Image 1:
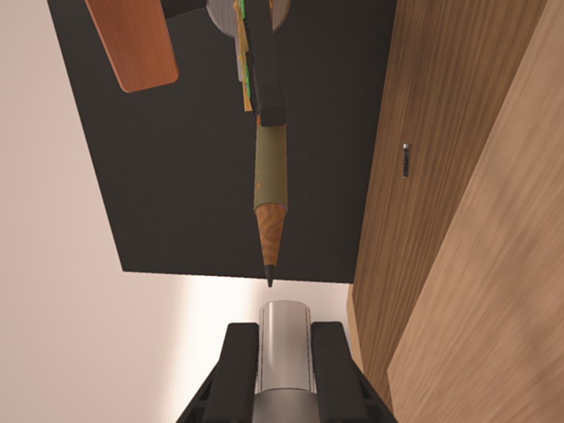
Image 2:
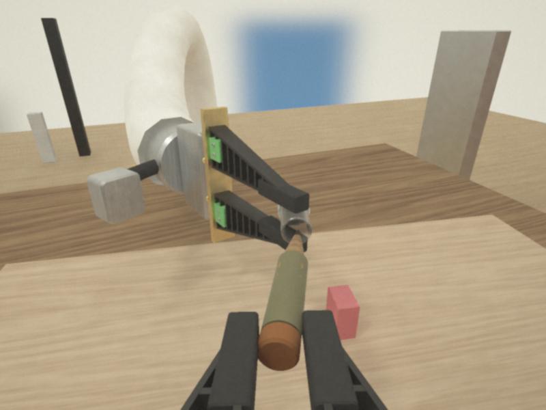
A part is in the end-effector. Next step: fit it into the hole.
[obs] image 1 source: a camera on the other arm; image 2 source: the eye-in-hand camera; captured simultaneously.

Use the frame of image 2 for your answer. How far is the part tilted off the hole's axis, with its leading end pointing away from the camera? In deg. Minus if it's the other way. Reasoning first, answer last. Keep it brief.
Leading end at [298, 231]
50 mm back along its center line: [289, 285]
If it were straight, that would be at [306, 286]
The difference has a component of 2.1 px nearer to the camera
At about 1.96 px/mm, that's 2.1 / 1.96 = 1.1 mm
Its rear end leans asin(1.1 / 50) = 1° that way, so its leading end points further from the camera
Final answer: 1
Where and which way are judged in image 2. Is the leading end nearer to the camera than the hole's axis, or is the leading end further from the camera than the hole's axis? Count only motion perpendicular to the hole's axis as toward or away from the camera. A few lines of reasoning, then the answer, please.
Image 2: leading end at [298, 231], hole at [296, 231]
Image 1: leading end at [270, 286], hole at [284, 310]
Let g be the gap along the axis, d the offset away from image 2's camera, and s the offset to the right in image 2
s ≈ 1.1 mm
In image 2 it looks -0.3 mm out along the axis: 0.47 g + 0.88 d = -0.3
In image 1 it looks 8.6 mm out along the axis: 0.92 g - 0.06 d - 0.39 s = 8.6
Solving: g = 9.5 mm, d = -5.4 mm
Final answer: Nearer
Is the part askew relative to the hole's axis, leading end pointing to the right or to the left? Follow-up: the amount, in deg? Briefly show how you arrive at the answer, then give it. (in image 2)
Leading end at [298, 231]
50 mm back along its center line: [289, 285]
If it were straight, that would be at [306, 286]
The difference has a component of 16.5 px to the left
At about 2.37 px/mm, that's 16.5 / 2.37 = 7.0 mm
Its rear end leans asin(7.0 / 50) = 8° that way, so its leading end points to the right
Final answer: 8 degrees right
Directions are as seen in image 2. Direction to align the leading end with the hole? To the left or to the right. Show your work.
Leading end at [298, 231], hole at [296, 231]
Gap along the axis ≈ 9.4 mm
Pushed straight in, it lands at [297, 223]
Its miss has a component of 1.8 px to the right
Scale that way ≈ 1.71 px/mm
Offset = 1.8 / 1.71 = 1.1 mm
Final answer: Left
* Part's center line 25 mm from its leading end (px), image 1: [270, 228]
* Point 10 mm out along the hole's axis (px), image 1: [284, 285]
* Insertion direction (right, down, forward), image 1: [0.01, 0.78, -0.63]
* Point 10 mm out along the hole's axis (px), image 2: [297, 240]
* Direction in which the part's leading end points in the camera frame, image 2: [0.14, -0.39, 0.91]
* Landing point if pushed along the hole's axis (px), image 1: [269, 310]
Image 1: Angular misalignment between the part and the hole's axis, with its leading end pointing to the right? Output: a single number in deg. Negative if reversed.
0
